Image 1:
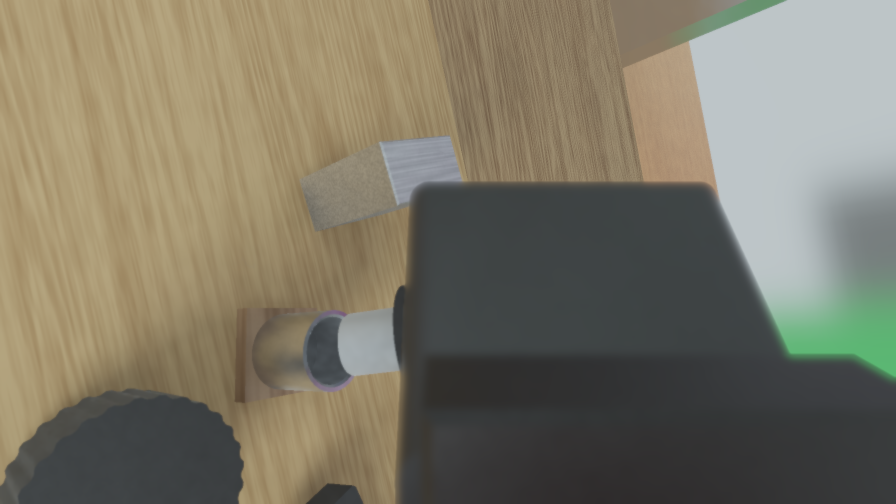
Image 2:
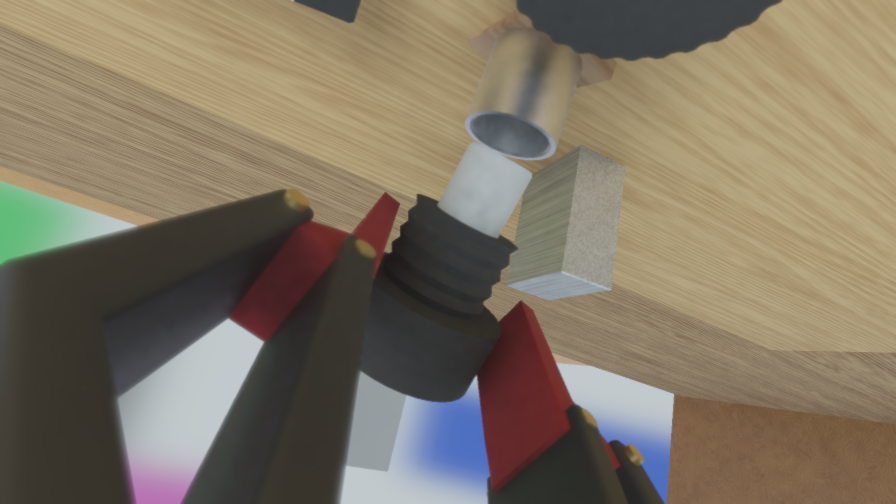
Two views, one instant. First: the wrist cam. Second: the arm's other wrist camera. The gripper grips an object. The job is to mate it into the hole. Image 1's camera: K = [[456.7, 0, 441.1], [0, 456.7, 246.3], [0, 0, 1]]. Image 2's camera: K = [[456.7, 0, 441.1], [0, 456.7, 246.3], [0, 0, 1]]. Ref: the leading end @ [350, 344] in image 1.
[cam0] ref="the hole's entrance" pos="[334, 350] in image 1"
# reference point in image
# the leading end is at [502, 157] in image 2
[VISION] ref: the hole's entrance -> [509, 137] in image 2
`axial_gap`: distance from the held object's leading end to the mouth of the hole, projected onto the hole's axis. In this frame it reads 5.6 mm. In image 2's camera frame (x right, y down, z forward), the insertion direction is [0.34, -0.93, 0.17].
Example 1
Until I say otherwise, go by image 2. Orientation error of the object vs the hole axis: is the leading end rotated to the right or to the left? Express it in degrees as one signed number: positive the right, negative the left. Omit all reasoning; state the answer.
9
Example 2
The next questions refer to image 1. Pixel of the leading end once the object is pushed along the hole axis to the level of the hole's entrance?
[338, 344]
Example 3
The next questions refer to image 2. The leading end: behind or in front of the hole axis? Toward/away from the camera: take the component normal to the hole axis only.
Behind
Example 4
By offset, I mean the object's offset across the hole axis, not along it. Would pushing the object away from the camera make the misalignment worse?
Yes
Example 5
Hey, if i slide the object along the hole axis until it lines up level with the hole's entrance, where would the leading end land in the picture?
[508, 141]
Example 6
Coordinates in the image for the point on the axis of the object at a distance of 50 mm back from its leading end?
[423, 302]
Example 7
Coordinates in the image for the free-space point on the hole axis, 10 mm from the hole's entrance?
[498, 168]
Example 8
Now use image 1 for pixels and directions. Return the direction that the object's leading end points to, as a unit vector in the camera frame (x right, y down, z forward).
[-0.97, 0.16, 0.19]
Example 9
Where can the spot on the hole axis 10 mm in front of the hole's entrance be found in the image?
[356, 349]
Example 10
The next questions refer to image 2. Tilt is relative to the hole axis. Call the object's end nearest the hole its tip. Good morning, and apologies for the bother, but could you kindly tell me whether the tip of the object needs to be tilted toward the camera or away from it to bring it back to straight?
Away
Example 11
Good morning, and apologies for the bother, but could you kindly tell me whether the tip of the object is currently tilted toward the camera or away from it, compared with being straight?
Toward
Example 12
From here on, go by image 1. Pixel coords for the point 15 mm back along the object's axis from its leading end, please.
[392, 339]
